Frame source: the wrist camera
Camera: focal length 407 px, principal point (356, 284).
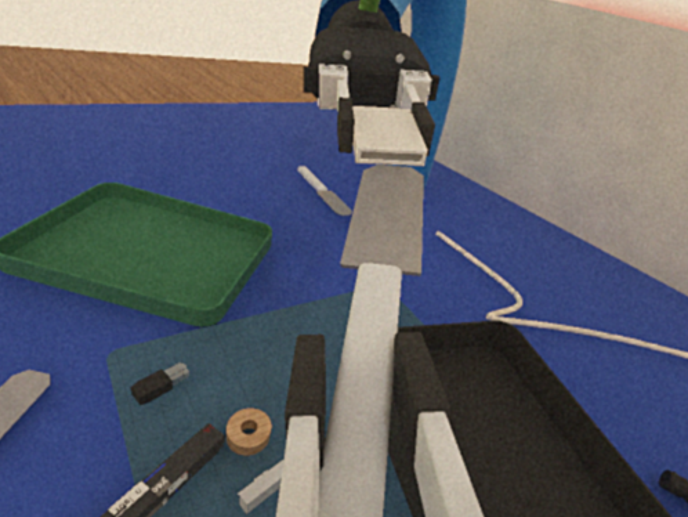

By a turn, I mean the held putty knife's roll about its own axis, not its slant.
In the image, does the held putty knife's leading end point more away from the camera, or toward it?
Away

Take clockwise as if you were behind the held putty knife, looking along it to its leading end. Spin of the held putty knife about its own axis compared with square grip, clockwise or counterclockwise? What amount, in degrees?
0°
